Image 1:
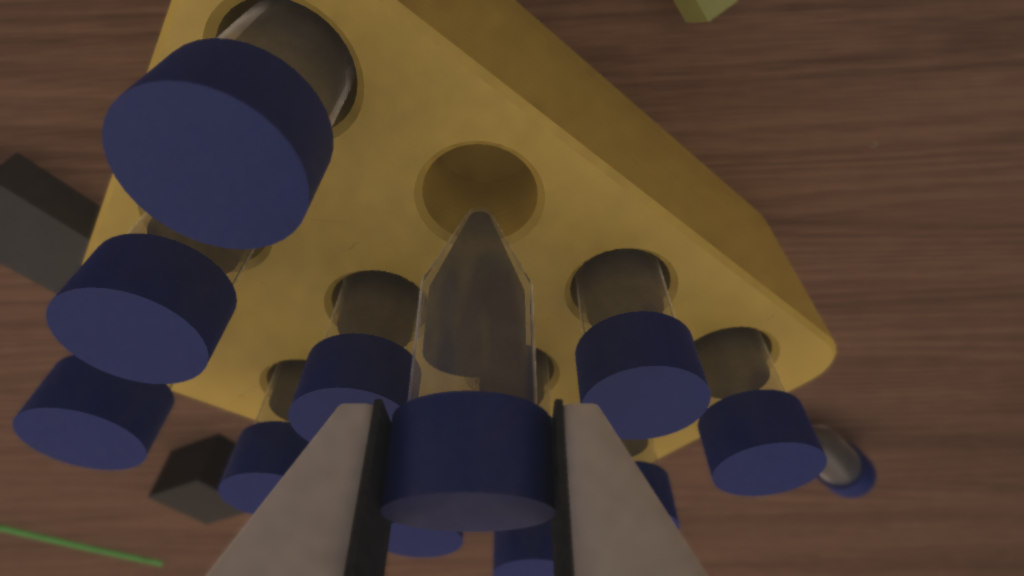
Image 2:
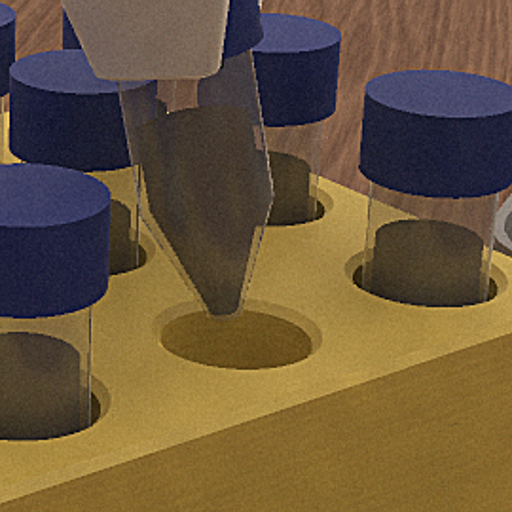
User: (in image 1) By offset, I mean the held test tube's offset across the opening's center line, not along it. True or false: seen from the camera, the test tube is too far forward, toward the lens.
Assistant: False
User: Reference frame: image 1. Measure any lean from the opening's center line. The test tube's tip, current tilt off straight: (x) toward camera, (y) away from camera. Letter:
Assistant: x
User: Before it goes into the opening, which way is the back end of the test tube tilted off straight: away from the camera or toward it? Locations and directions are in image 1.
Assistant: The back end is tilted 12° away from the camera.
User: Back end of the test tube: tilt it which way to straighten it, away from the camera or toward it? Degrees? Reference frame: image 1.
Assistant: Toward the camera, 12°
